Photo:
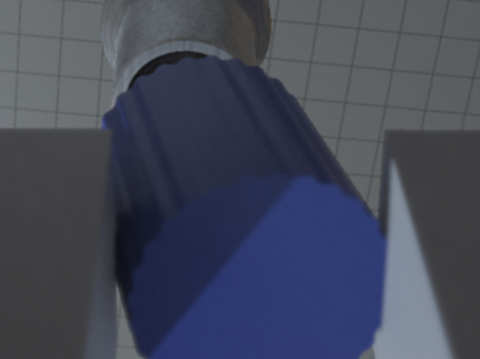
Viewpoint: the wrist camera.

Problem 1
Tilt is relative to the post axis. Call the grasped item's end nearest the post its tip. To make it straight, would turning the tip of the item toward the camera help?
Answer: Yes

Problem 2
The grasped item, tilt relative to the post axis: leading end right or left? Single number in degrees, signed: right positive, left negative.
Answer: -10.5

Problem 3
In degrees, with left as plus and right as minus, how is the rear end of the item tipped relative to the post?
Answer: -10.5°

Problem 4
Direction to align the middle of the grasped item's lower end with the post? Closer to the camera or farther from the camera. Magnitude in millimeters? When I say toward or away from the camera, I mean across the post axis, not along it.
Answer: Farther, 1 mm

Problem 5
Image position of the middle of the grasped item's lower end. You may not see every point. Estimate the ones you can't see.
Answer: [202, 161]

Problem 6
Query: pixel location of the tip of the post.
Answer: [185, 105]

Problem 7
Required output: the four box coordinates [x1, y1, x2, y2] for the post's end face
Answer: [111, 38, 259, 169]

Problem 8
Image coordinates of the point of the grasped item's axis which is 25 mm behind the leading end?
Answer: [261, 291]

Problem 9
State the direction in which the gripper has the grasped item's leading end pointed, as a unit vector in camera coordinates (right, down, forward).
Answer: [-0.21, -0.41, 0.89]

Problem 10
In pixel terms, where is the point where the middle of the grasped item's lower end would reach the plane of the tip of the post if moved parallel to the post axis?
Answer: [201, 101]

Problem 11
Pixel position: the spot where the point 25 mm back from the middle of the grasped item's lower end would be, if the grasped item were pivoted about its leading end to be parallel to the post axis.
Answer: [204, 318]
